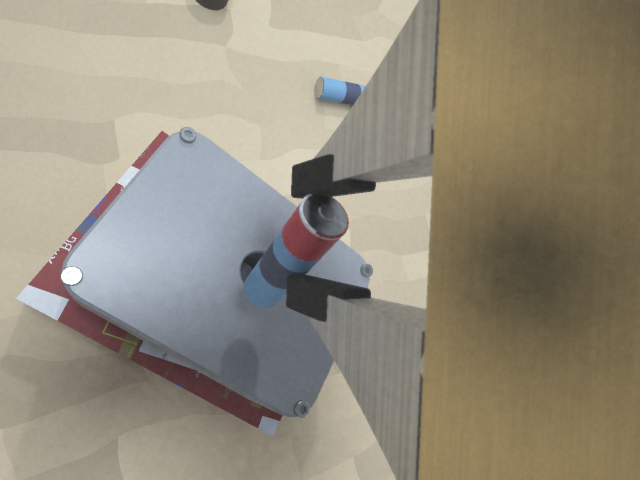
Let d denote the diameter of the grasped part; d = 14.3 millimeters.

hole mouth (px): [259, 271]
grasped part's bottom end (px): [263, 289]
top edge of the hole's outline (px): [254, 252]
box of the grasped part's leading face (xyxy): [243, 271, 282, 308]
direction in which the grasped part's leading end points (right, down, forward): [-0.43, 0.49, 0.76]
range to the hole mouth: 16.9 cm
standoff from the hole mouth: 19.9 mm
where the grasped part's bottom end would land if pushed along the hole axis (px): [245, 293]
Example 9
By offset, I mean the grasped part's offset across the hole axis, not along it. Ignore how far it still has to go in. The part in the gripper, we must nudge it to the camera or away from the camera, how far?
Away from the camera, 8.2 mm.
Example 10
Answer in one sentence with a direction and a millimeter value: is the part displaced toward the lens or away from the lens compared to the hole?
It is displaced 8.2 mm toward the lens.
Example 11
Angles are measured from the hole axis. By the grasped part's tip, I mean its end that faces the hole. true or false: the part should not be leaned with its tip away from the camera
false
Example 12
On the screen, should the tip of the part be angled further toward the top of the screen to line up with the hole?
Yes
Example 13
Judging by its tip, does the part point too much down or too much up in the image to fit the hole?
down
